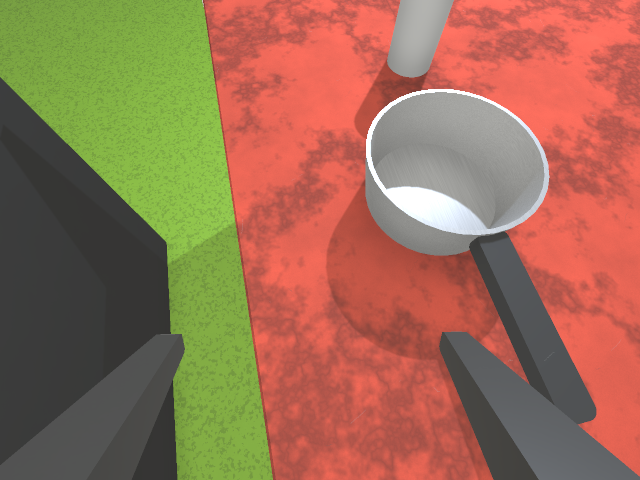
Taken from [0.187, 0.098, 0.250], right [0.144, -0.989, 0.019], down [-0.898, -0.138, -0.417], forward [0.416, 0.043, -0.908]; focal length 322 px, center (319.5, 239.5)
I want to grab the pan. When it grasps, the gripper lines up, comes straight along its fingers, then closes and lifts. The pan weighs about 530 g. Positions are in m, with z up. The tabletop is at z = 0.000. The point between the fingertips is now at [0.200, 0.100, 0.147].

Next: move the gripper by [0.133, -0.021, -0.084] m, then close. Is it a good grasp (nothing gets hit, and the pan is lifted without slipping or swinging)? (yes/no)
no

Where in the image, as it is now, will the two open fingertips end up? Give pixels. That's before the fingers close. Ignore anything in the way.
[315, 168] and [426, 169]
